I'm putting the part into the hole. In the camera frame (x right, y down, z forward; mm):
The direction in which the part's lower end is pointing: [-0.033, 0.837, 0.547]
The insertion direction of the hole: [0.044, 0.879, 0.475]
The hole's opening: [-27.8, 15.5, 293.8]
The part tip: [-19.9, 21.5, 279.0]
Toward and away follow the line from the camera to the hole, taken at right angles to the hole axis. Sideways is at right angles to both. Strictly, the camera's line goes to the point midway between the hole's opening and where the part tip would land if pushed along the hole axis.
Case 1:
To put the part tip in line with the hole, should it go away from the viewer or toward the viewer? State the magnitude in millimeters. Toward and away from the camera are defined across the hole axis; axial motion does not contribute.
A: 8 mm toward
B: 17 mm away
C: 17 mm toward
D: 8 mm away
B

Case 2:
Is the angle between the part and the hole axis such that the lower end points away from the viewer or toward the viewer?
away

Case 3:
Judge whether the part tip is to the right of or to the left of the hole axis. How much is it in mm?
6 mm right

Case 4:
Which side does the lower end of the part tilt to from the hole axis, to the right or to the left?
left
